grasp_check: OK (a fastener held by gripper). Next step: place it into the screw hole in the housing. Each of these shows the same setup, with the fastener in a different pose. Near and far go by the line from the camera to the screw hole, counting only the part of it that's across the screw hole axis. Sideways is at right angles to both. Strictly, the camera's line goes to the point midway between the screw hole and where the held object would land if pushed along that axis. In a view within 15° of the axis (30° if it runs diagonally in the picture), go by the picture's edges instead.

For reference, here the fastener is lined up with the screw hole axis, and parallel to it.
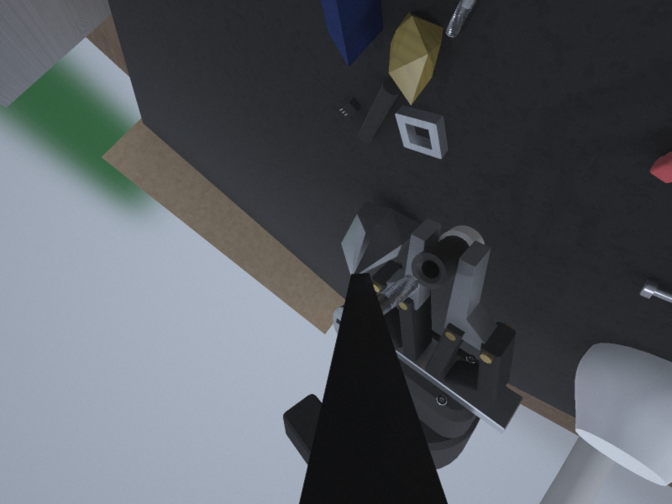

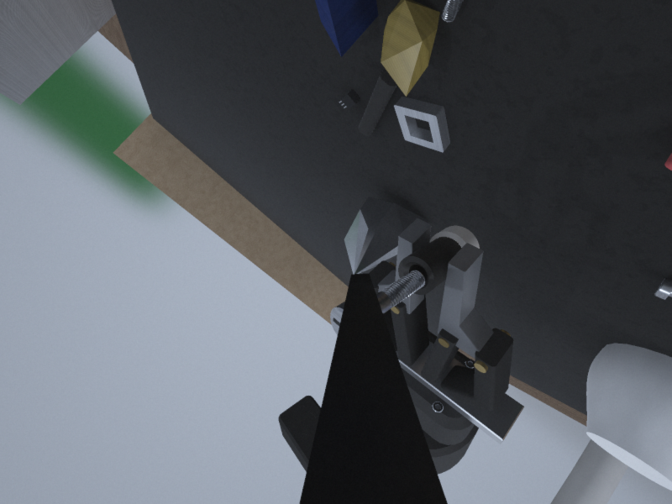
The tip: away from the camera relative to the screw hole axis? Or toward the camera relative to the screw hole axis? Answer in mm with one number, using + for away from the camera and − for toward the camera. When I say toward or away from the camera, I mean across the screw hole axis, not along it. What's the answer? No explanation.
-1
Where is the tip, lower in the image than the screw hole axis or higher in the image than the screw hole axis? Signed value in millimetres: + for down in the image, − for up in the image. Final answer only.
1
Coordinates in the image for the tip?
(417, 278)
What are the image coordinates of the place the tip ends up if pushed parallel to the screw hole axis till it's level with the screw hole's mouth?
(419, 277)

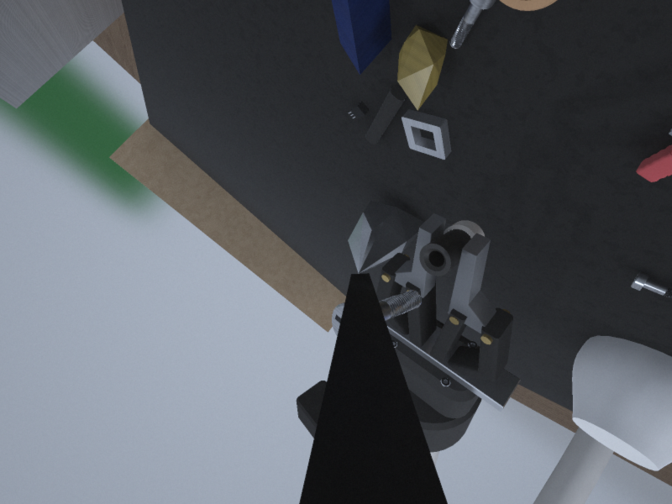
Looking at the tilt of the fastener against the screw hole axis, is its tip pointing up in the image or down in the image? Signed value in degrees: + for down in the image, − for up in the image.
10
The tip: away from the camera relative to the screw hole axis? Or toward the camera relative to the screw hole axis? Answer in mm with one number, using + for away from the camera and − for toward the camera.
-4
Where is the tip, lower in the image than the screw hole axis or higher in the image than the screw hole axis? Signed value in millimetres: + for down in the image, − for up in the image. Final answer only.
7
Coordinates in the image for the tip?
(414, 298)
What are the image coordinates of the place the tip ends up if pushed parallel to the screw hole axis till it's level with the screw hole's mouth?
(452, 269)

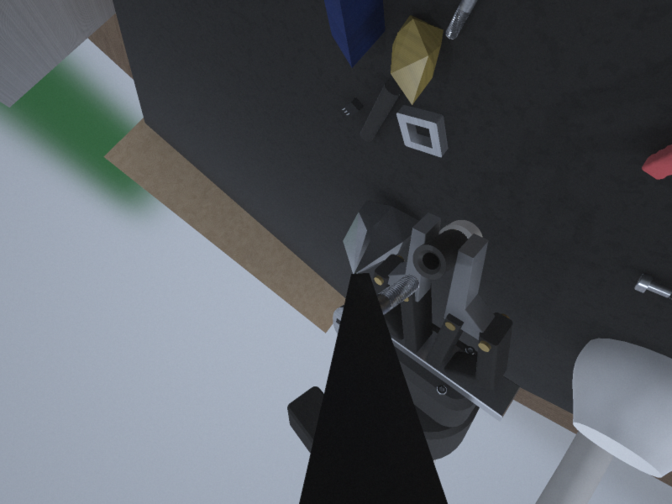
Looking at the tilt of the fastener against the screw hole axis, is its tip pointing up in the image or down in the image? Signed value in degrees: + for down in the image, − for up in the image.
0
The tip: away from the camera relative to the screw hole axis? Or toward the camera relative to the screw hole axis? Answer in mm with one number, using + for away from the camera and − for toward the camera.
-2
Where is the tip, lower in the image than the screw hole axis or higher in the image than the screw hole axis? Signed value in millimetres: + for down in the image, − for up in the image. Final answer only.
2
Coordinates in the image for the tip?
(411, 282)
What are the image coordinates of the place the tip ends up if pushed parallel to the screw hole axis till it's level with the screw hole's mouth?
(437, 264)

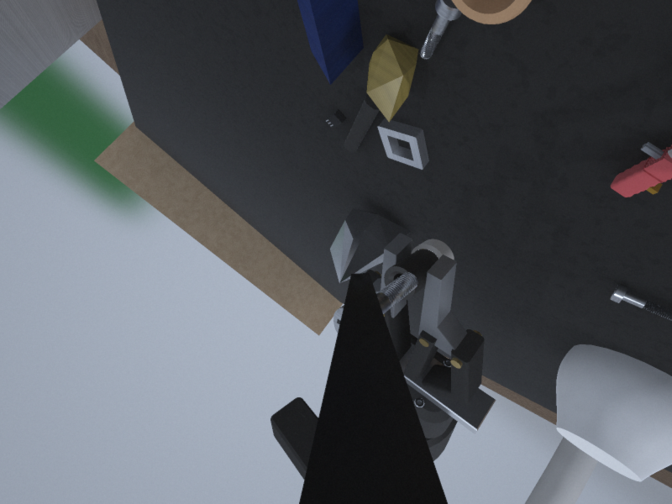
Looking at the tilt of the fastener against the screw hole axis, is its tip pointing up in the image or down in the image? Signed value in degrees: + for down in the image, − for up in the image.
-2
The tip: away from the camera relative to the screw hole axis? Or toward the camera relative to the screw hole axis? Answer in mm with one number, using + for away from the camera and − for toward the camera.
-13
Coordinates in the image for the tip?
(409, 280)
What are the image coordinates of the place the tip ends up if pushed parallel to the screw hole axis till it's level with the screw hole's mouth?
(424, 269)

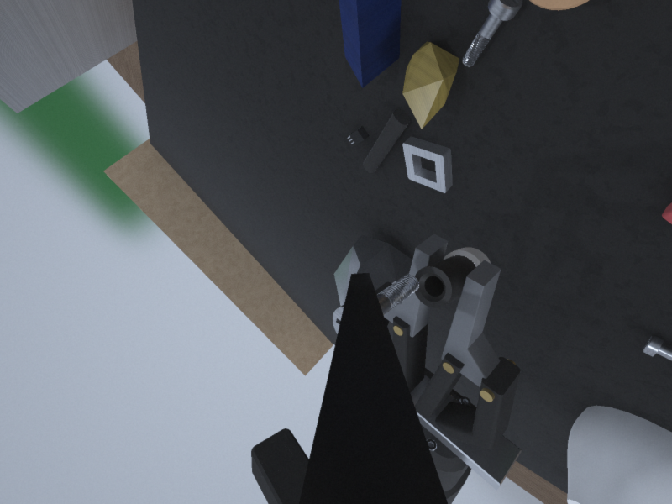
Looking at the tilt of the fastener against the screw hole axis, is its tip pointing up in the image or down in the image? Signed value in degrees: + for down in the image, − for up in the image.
-8
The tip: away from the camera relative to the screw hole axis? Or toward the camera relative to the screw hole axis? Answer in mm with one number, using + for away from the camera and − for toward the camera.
5
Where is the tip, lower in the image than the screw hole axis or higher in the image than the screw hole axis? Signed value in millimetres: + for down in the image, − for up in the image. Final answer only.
-4
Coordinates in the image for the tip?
(411, 282)
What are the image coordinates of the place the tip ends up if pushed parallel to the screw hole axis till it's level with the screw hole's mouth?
(413, 282)

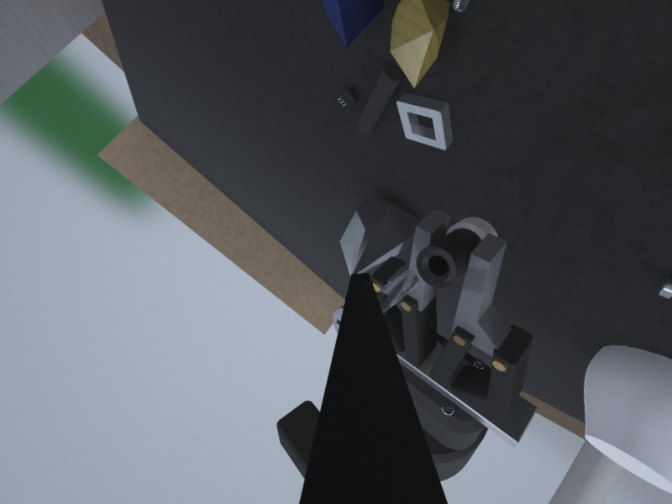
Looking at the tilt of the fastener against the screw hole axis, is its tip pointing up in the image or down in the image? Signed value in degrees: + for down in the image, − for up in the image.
-3
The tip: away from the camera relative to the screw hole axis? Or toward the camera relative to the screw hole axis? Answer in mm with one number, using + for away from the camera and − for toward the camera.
10
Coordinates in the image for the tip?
(410, 278)
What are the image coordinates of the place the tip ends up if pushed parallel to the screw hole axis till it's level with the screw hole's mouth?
(411, 278)

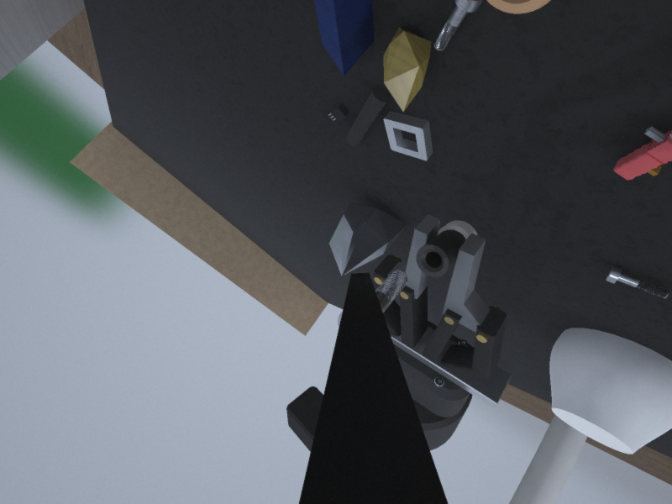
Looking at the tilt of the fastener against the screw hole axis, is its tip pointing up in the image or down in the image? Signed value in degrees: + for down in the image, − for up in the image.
-6
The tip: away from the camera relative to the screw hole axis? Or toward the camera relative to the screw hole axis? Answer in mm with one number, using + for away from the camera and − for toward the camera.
-3
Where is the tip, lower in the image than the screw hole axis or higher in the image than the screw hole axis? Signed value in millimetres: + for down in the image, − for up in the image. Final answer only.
-3
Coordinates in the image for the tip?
(399, 277)
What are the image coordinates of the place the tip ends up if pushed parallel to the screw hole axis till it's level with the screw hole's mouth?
(432, 252)
